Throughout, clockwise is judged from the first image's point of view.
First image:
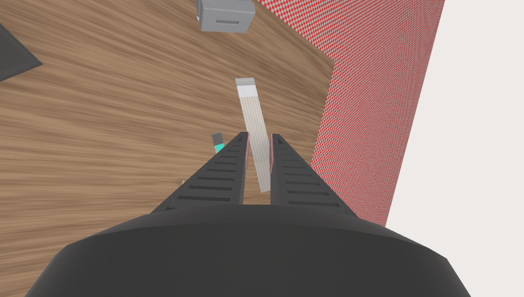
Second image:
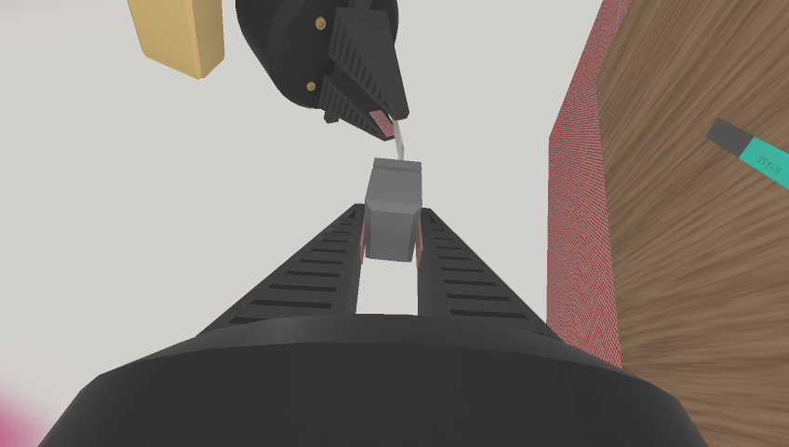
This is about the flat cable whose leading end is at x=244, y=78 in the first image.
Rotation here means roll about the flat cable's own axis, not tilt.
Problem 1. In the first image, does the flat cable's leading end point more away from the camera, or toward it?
Away

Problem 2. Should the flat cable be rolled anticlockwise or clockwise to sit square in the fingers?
Anticlockwise

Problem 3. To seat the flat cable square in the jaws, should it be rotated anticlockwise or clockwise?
Anticlockwise
